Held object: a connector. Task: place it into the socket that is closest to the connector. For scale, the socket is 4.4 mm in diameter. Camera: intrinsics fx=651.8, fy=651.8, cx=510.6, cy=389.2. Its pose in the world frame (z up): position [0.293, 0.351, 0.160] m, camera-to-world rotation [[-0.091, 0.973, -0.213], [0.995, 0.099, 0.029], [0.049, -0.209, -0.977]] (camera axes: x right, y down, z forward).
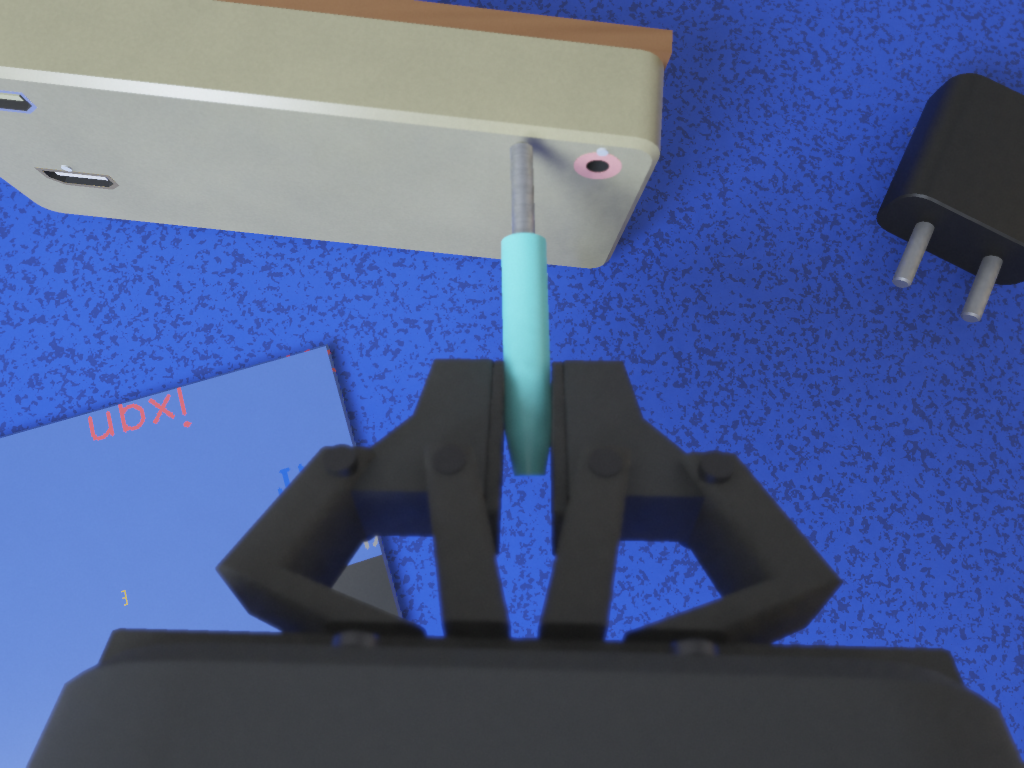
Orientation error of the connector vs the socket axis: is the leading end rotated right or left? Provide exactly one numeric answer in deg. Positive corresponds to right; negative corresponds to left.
-6
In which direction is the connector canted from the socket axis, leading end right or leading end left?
Left
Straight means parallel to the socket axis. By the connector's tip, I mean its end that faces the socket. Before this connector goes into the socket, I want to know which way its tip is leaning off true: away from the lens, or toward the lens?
Toward the lens
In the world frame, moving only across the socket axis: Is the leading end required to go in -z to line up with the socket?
Yes
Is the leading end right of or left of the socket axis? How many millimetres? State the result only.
14.2 mm left
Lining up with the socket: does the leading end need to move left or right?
Right
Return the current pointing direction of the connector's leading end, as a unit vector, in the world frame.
[-0.99, -0.11, 0.04]
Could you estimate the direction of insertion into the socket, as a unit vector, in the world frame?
[-1.00, 0.00, 0.00]
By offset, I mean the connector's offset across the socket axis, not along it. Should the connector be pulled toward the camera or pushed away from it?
pushed
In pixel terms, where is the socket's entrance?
(597, 166)
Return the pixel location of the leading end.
(521, 145)
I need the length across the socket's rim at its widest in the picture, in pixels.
24
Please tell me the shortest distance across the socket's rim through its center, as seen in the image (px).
13
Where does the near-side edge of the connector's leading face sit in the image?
(521, 141)
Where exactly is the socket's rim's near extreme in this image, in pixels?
(598, 159)
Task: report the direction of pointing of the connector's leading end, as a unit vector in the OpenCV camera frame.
[-0.02, -0.98, 0.17]
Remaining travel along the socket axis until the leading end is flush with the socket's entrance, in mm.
2.1 mm
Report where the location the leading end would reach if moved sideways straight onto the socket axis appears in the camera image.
(596, 176)
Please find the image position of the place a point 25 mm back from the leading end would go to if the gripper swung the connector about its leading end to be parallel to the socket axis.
(508, 278)
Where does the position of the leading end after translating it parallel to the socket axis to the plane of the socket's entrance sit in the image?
(522, 135)
